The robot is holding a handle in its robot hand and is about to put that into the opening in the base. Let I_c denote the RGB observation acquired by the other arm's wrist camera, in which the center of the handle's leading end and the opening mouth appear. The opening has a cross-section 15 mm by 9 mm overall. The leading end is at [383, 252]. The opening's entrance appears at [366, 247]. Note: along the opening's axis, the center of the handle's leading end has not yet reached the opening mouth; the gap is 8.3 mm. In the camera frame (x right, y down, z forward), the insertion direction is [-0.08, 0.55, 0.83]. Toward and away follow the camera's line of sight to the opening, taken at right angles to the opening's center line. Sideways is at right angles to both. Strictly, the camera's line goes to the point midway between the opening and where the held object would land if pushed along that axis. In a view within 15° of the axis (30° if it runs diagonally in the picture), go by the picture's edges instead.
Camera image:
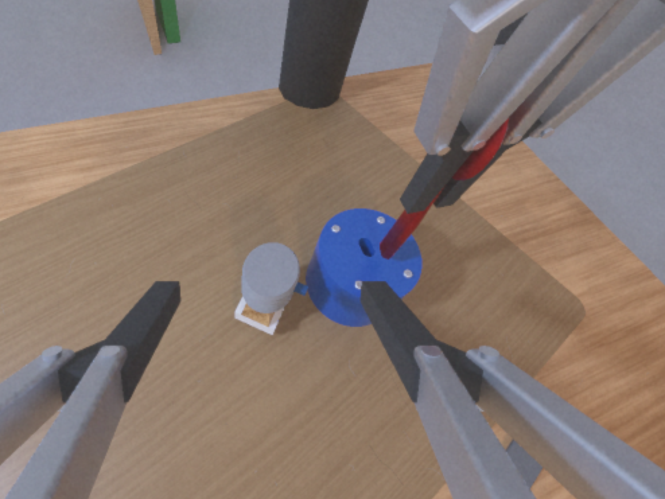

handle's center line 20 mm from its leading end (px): [394, 238]
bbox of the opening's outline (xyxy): [358, 237, 374, 256]
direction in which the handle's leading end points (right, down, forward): [-0.08, 0.53, 0.85]
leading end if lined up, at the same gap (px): [370, 241]
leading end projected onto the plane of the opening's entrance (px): [379, 258]
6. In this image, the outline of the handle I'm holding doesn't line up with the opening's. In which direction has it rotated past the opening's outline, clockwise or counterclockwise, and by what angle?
Clockwise, 11°.
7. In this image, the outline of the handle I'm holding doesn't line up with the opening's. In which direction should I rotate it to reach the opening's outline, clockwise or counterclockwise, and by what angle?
Counterclockwise, 11°.
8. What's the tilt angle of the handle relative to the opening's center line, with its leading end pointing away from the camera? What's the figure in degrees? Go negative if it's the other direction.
2
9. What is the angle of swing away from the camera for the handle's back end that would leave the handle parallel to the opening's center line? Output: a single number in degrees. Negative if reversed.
2
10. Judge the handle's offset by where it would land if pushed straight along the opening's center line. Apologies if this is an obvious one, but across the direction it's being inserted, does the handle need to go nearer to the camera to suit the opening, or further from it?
further
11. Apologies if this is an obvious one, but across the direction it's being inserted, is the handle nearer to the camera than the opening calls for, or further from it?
nearer
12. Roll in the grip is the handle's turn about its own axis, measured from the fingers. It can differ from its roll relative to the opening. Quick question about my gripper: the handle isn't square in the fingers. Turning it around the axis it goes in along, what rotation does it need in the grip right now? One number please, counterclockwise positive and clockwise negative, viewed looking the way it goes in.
11°
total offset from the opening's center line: 11.4 mm
